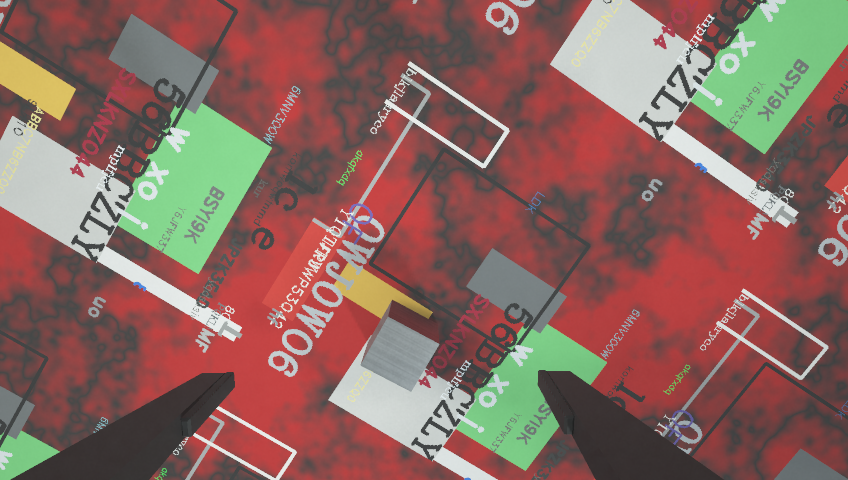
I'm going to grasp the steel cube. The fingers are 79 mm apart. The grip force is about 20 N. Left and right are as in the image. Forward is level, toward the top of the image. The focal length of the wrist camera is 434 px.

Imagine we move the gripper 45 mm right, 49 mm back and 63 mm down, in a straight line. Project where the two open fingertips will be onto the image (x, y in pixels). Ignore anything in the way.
(412, 418) and (599, 417)

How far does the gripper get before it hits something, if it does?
About 81 mm
